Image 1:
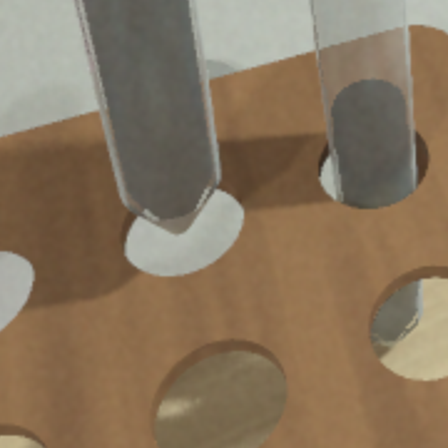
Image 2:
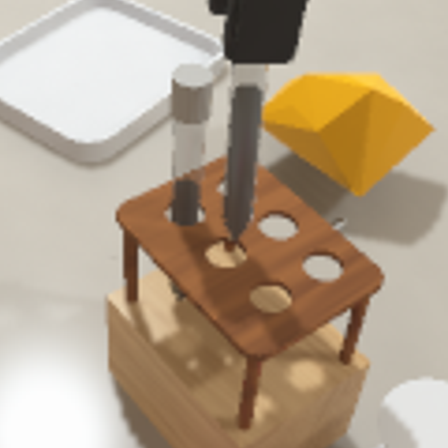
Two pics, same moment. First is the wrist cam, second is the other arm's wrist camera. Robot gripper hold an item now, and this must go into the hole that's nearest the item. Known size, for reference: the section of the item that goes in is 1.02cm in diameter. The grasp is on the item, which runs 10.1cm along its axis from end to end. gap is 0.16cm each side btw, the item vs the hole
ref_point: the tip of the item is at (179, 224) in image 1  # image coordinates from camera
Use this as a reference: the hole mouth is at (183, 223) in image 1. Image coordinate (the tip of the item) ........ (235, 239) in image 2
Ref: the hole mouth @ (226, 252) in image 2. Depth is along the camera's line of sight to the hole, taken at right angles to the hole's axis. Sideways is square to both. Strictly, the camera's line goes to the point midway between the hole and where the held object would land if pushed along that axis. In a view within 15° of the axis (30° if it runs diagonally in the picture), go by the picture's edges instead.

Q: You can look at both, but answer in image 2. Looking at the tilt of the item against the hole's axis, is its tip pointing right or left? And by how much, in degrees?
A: 1 degree right
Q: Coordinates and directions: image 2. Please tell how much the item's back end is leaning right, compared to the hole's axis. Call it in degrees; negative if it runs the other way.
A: -1
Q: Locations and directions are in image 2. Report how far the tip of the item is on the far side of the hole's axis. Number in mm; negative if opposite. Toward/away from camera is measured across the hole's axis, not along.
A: 2
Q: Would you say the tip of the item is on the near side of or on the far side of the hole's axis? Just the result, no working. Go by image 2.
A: Far side
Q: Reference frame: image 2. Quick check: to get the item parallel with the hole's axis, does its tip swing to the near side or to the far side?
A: Far side
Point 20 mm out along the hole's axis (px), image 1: (151, 117)
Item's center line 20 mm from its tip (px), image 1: (158, 116)
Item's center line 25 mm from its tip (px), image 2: (240, 177)
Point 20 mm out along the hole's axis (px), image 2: (231, 207)
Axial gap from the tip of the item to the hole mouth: 4 mm
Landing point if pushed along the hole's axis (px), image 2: (234, 248)
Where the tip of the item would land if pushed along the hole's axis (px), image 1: (185, 245)
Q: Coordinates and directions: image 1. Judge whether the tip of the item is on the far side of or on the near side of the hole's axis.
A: Near side
